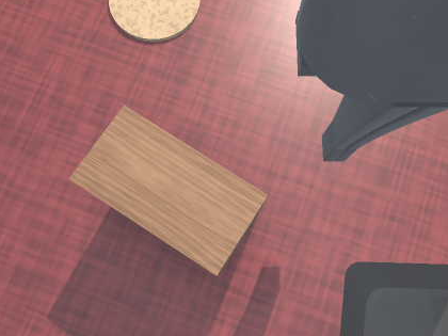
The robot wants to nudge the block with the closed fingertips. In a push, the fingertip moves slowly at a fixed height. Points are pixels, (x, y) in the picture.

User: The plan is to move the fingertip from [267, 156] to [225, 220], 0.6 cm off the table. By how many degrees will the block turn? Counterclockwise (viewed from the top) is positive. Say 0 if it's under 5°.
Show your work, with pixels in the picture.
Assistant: In the picture, it goes mostly down.
The center of mass is at [178, 199]. Projected to the push's height, it's at [184, 207].
The push's line passes right of the center of mass.
Pushing down, right of the center of mass, turns it clockwise.
Answer: -29
